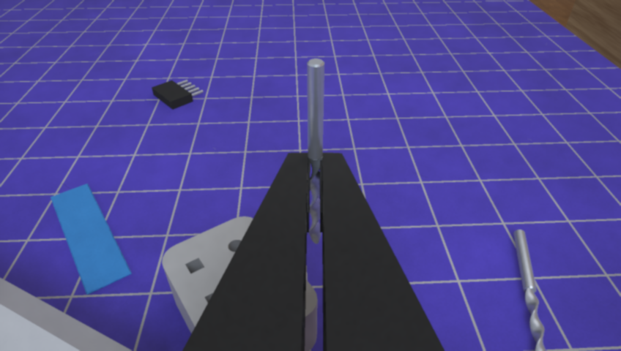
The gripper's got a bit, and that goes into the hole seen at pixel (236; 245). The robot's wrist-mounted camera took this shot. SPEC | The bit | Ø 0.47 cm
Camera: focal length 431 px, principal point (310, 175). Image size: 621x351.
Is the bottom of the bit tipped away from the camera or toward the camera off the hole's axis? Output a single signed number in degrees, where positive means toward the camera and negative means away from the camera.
0
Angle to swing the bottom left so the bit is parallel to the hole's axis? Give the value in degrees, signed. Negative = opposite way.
0
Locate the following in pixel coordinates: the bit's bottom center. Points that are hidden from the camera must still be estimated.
(314, 239)
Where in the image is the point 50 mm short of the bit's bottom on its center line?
(315, 128)
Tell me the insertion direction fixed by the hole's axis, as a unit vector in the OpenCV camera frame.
[0.00, 0.77, 0.64]
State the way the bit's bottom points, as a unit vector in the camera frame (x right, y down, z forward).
[0.00, 0.77, 0.64]
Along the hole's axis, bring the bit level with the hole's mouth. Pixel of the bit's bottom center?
(314, 243)
